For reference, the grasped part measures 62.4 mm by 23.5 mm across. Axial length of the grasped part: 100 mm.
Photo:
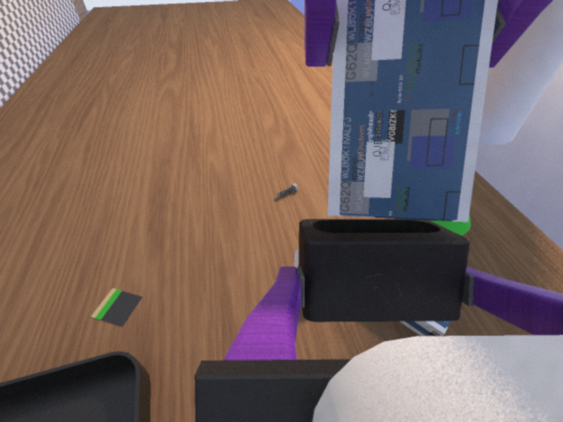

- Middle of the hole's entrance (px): [374, 225]
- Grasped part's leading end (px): [392, 213]
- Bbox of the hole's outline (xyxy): [313, 219, 440, 233]
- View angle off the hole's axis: 75.7°
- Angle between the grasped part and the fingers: 53.6°
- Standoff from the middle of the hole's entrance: 0.92 cm
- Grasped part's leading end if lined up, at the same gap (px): [375, 209]
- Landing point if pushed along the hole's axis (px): [391, 231]
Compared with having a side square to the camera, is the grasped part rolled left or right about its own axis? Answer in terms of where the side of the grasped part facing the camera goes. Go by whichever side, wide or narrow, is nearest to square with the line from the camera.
Right
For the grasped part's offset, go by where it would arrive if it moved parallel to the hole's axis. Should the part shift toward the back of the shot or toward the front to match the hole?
Toward the back
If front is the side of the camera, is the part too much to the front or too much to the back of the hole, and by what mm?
Too much to the front, 8.9 mm.
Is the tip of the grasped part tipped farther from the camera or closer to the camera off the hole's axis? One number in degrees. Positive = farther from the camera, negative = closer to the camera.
0.0
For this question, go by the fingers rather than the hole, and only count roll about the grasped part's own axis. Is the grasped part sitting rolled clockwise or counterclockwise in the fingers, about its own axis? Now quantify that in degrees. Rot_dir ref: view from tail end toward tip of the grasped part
12.5° clockwise
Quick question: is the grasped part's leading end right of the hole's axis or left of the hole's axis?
Right
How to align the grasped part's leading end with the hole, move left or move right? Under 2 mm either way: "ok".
Left
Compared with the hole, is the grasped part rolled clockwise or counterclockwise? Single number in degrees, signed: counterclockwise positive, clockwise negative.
-12.5
